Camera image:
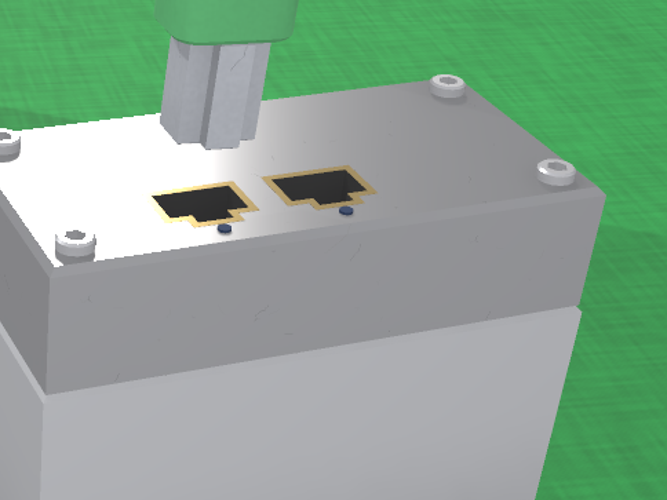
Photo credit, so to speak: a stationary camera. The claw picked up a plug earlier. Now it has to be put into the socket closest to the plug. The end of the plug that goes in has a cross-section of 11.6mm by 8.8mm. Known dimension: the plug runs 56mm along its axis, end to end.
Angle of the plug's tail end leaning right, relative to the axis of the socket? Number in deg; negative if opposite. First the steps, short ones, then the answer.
Bottom at x=206, y=132
10 mm back along its center line: x=217, y=63
If it were straight, that would be at x=212, y=63
The difference has a component of 4.1 px right
At about 7.46 px/mm, that's 4.1 / 7.46 = 0.5 mm
Its tail end leans asin(0.5 / 10) = 3° that way, so its bottom points left
Answer: 3

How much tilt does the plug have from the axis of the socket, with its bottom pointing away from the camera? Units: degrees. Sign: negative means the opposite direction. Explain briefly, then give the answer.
If it were straight, the plug would be seen about 65° from end-on
It's seen about 66° from end-on
Its tail end leans 66 - 65 = 1° farther from the camera, so its bottom points closer to the camera
Answer: -1
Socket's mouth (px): x=199, y=201
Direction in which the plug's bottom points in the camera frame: [-0.08, 0.80, 0.59]
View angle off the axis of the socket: 63°

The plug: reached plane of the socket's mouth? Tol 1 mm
No
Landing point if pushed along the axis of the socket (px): x=200, y=202
